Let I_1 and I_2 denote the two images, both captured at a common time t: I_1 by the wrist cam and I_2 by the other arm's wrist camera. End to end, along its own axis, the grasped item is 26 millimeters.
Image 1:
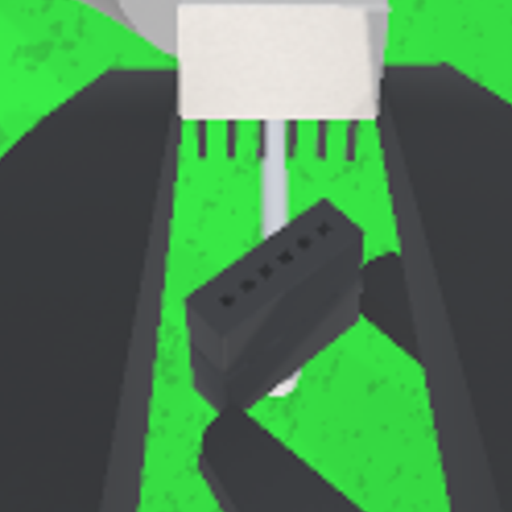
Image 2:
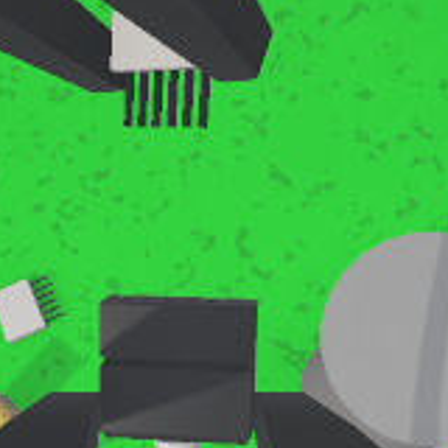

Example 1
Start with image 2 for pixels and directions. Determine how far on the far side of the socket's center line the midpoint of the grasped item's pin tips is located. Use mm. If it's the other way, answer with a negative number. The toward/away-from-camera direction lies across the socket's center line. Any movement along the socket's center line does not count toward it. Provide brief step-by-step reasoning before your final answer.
Image 2: leading end at (163, 127), socket at (180, 300)
Image 1: leading end at (276, 156), socket at (276, 263)
Let g be the gap along the axis, d the offset away from image 2's camera, and s the offset to the right in image 2
s ≈ -3.1 mm
In image 2 it looks 26.9 mm out along the axis: 0.99 g + 0.14 d = 26.9
In image 1 it looks 0.1 mm across the axis (right is positive): -0.75 d + 0.67 s = 0.1
Solving: g = 27.6 mm, d = -2.9 mm
Answer: -2.9
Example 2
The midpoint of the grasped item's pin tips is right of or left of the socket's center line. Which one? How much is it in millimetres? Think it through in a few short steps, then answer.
Leading end at (163, 127), socket at (180, 300)
Gap along the axis ≈ 27.6 mm
Pushed straight in, it lands at (161, 302)
Its miss has a component of 18.7 px left
Scale that way ≈ 6.01 px/mm
Offset = 18.7 / 6.01 = 3.1 mm
Answer: left, 3.1 mm
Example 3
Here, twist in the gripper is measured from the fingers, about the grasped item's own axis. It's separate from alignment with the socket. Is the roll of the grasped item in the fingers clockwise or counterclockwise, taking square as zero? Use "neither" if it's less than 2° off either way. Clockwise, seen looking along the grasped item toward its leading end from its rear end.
neither
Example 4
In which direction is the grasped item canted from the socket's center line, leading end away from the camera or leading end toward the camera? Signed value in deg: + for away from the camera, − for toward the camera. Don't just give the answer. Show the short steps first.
If it were straight, the grasped item would be seen about 93° from end-on
It's seen about 92° from end-on
Its rear end leans 93 - 92 = 1° toward the camera, so its leading end points away from the camera
Answer: 1
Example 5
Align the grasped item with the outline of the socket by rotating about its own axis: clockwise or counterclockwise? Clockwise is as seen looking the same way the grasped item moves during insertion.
counterclockwise
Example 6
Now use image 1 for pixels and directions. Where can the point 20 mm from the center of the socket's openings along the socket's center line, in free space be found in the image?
(275, 169)
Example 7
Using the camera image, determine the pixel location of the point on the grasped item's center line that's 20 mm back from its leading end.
(281, 32)
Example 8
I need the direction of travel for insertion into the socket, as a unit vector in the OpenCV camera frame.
[0.01, 0.70, 0.71]
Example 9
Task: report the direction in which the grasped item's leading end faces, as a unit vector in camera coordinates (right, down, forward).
[-0.02, 0.72, 0.70]
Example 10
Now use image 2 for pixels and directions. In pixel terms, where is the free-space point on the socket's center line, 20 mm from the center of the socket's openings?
(182, 177)
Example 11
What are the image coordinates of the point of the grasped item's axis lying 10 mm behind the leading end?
(167, 59)
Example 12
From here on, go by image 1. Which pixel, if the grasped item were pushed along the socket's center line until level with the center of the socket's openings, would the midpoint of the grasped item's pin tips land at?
(277, 289)
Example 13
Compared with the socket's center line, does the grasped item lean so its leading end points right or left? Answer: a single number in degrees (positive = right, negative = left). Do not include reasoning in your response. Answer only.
-2
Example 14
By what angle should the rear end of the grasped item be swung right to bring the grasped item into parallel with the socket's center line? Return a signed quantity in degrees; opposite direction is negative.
-2
